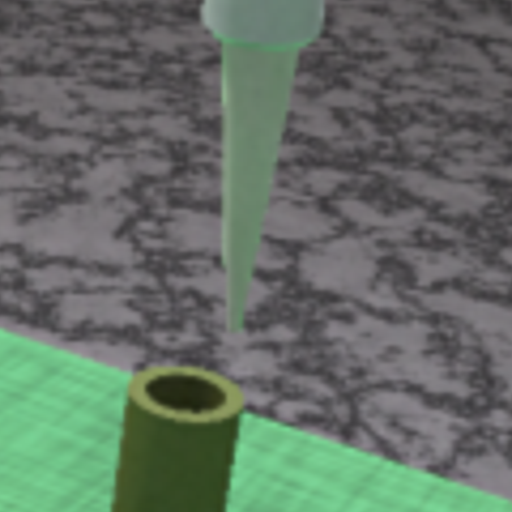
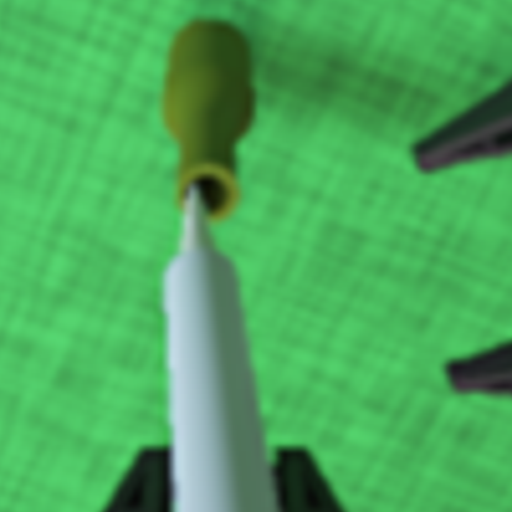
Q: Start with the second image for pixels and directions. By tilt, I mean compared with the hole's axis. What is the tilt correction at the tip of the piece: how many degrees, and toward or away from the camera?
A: 2° away from the camera
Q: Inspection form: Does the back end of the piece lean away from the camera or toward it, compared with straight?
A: The back end leans 2° away from the camera.
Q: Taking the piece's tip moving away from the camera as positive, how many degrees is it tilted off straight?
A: -2°
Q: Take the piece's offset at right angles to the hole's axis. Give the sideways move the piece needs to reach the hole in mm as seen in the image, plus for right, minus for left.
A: +3 mm
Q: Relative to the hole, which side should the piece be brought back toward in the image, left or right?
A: Right
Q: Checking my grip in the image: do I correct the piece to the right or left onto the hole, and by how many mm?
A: Right, 3 mm
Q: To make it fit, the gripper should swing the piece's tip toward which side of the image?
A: Right
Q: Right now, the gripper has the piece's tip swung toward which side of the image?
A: Left
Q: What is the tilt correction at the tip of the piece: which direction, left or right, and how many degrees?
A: Right, 4°
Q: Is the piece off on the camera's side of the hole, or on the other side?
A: the camera's side
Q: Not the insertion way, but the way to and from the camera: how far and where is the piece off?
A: 4 mm too close to the camera
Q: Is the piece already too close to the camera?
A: Yes
